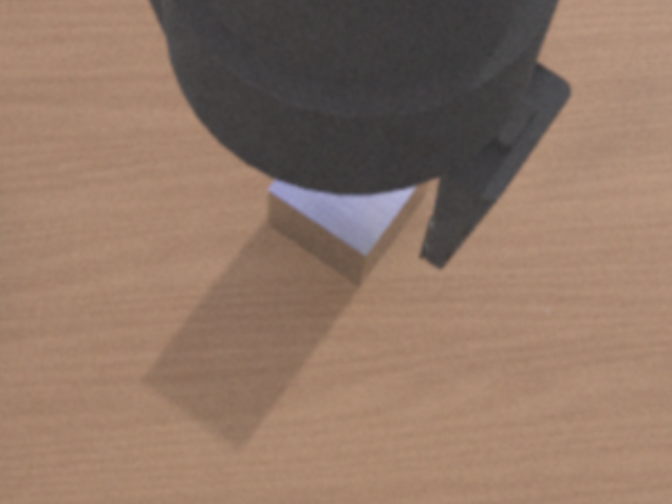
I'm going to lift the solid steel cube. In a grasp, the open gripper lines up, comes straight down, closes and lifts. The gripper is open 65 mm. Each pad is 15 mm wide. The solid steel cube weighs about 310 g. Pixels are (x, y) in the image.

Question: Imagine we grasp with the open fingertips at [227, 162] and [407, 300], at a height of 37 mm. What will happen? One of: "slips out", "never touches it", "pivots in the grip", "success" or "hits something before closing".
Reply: never touches it
